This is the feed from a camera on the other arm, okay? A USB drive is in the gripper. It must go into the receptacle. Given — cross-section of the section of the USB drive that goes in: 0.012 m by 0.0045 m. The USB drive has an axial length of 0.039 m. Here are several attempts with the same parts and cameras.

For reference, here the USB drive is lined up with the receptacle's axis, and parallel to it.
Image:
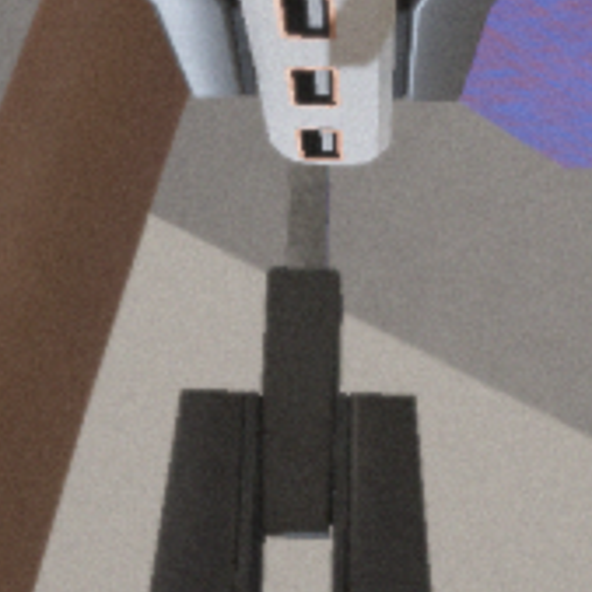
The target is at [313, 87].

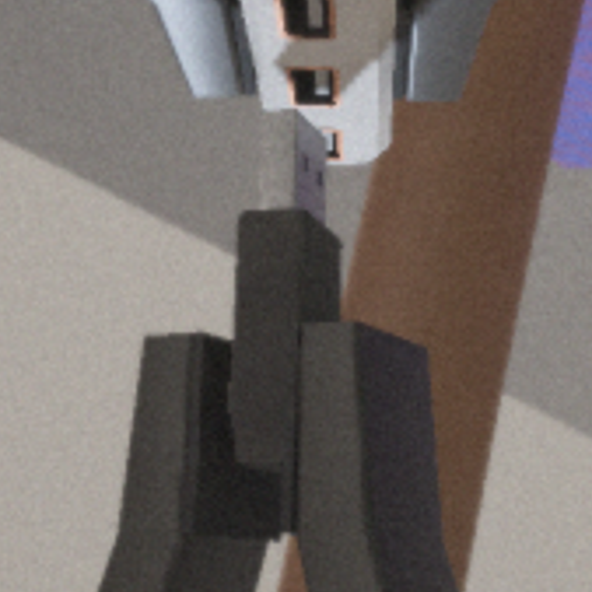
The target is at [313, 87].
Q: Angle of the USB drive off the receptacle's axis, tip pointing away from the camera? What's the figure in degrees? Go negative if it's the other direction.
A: -1

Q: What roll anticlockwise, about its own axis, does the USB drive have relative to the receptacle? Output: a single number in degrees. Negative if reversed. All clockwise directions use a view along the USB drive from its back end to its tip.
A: 15
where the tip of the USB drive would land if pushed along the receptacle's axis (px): [296, 93]

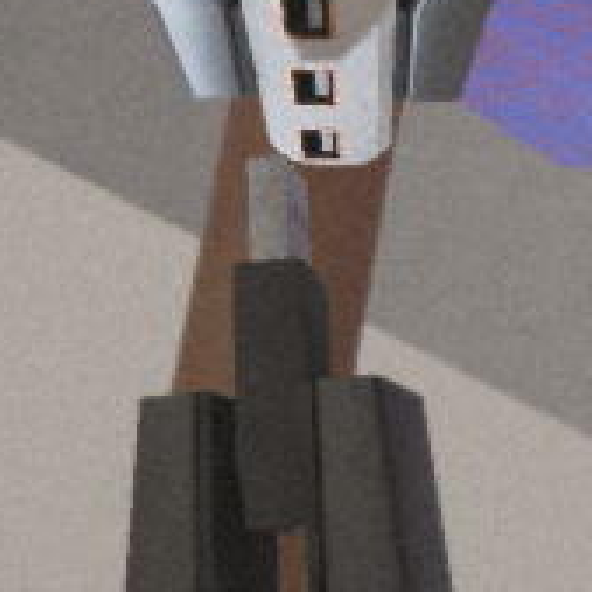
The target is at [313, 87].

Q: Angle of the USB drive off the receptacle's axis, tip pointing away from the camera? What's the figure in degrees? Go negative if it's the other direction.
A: 0

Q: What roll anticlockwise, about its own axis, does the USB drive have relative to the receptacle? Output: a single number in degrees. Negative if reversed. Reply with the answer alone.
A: 8
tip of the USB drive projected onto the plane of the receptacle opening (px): [281, 81]

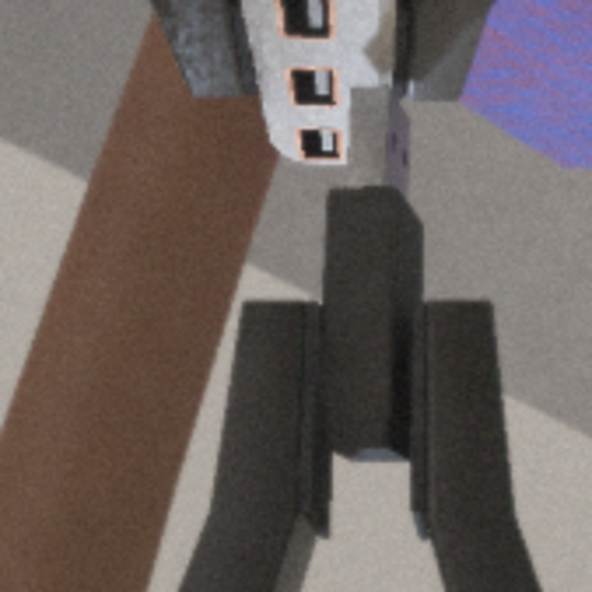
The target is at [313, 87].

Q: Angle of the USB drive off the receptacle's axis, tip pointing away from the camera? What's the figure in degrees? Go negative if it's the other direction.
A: 0

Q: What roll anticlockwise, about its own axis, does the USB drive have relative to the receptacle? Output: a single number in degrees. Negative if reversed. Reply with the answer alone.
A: 13
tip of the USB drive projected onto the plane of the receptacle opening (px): [381, 78]

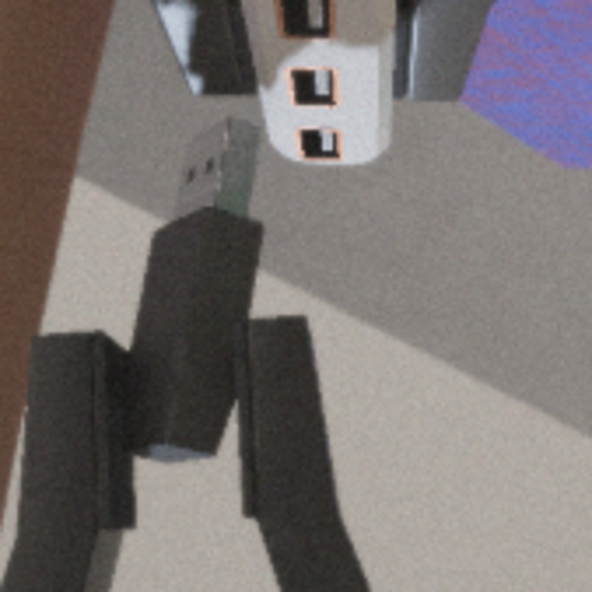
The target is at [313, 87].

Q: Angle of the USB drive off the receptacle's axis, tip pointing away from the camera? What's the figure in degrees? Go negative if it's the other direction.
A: 2

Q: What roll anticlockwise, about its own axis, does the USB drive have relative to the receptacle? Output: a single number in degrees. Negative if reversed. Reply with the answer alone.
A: -32
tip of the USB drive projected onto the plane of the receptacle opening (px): [226, 112]

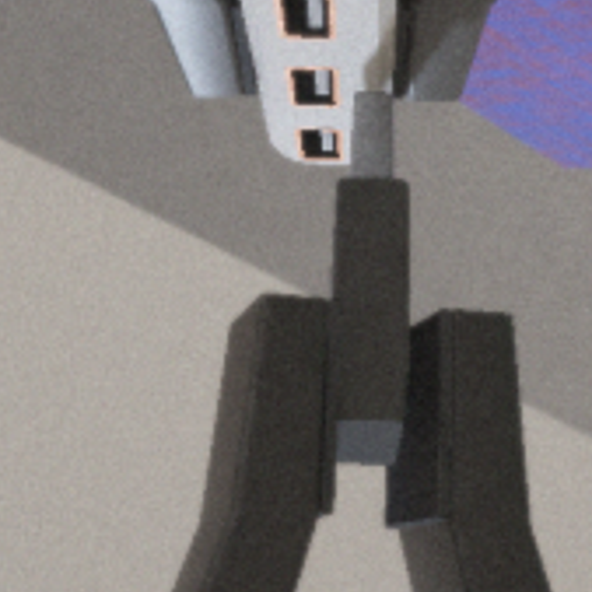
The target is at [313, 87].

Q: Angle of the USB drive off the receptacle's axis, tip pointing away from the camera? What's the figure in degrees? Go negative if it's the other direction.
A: 13

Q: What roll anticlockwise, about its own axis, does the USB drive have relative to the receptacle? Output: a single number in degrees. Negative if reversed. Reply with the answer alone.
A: -3
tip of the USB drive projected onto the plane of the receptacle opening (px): [371, 92]

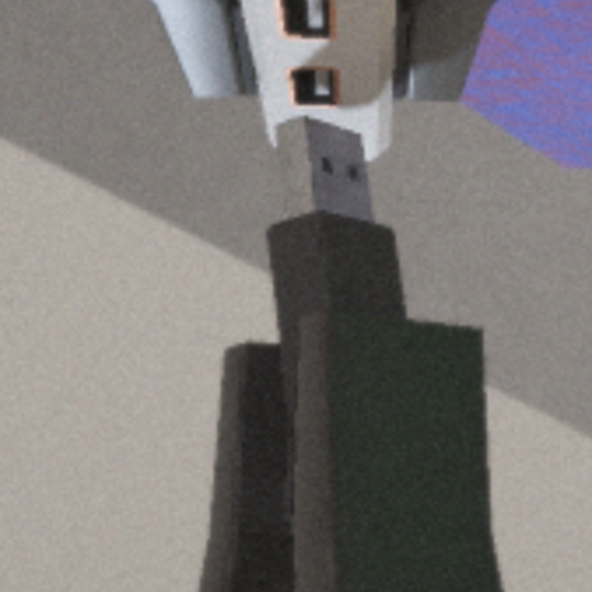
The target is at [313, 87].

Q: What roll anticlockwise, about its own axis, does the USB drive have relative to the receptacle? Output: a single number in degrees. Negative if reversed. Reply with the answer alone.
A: 34
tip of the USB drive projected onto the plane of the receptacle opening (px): [319, 102]

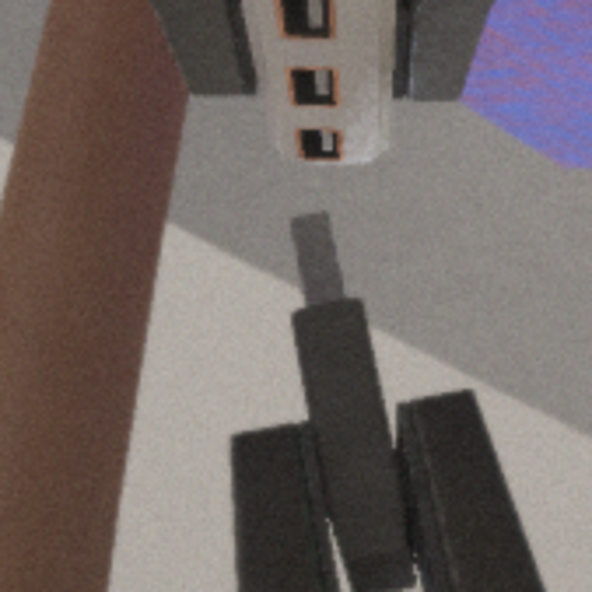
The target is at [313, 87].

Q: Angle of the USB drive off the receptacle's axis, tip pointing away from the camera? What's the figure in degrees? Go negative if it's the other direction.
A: 16

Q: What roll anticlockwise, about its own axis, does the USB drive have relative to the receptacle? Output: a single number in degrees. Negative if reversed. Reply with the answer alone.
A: 3
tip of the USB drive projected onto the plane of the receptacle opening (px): [318, 96]
